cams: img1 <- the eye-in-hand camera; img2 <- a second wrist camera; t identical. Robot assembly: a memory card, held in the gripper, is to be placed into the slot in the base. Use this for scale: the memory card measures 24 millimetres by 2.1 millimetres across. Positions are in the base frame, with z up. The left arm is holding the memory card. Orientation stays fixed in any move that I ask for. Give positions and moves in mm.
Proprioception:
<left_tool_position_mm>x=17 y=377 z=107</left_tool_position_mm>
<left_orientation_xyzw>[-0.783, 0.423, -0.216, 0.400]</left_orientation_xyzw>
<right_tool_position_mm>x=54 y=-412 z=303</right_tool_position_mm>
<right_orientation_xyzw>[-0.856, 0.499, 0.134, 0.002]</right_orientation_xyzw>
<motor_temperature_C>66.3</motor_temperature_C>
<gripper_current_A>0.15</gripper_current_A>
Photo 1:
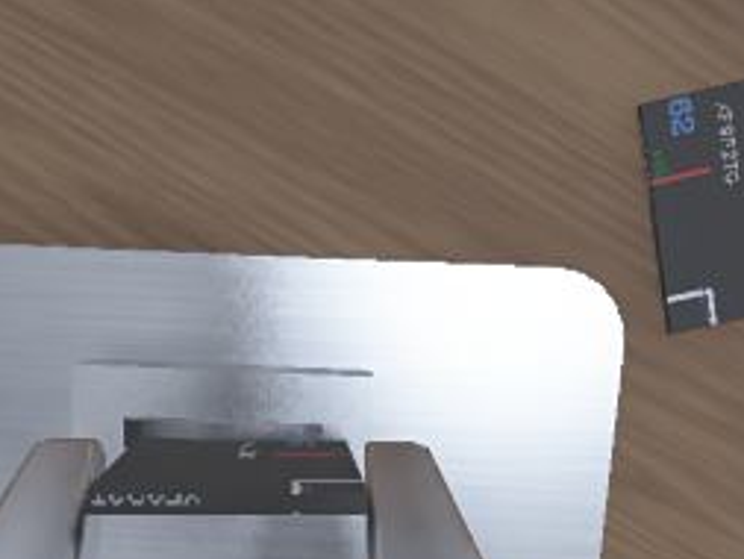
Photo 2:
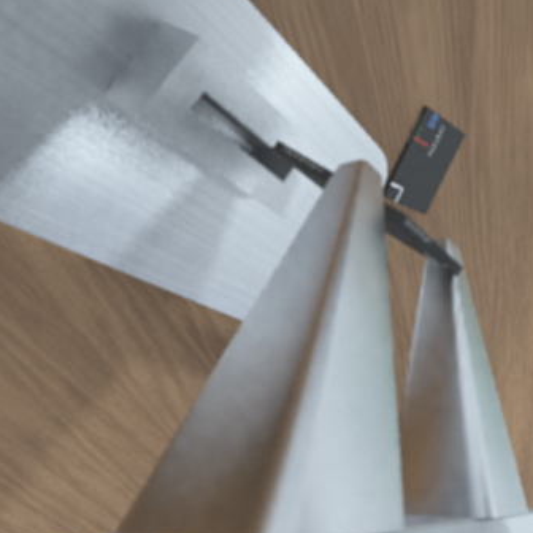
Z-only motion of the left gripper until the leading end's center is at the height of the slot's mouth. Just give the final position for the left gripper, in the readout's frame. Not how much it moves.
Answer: x=17 y=377 z=90
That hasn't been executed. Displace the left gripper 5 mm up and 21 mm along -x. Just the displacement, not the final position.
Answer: x=-21 y=0 z=5
